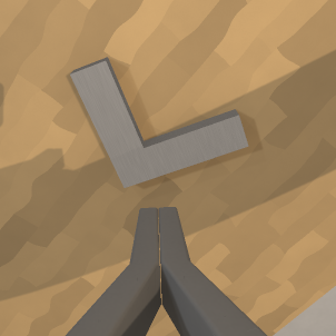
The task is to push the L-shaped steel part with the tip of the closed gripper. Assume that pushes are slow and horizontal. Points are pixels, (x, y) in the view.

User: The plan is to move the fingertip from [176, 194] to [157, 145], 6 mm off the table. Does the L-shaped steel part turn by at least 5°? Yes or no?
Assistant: No

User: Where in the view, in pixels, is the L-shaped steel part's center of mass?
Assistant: [151, 133]
